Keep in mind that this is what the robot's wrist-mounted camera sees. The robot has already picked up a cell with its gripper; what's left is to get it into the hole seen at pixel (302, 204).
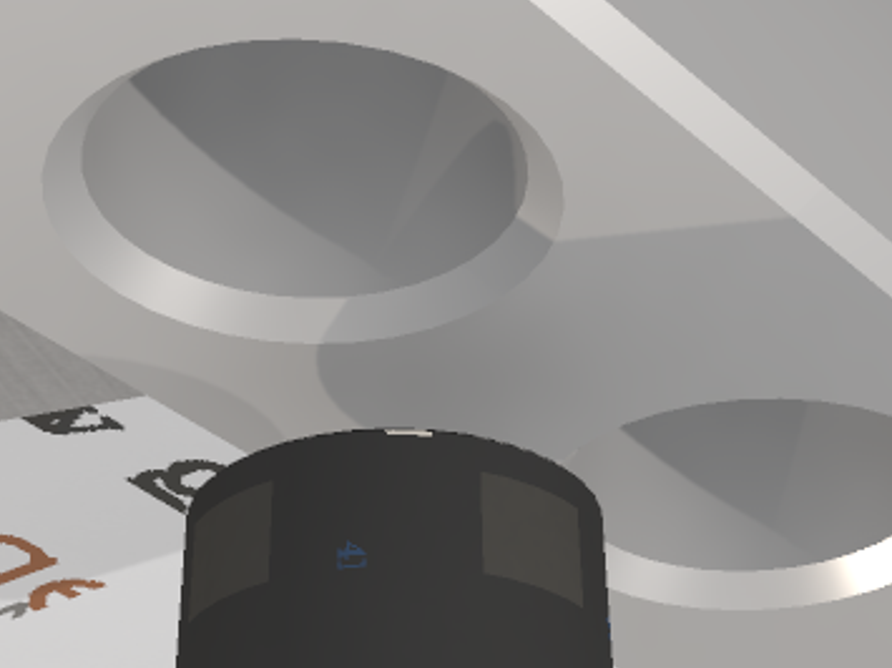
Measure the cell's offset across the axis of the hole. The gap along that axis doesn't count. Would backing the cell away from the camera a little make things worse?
Yes

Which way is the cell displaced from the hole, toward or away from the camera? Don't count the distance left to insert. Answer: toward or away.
away

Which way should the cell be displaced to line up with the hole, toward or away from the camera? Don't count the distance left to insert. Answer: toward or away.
toward

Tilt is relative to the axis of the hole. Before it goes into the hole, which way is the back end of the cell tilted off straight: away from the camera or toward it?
The back end is tilted 2.6° away from the camera.

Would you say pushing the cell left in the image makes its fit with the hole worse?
No

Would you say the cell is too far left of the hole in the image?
No
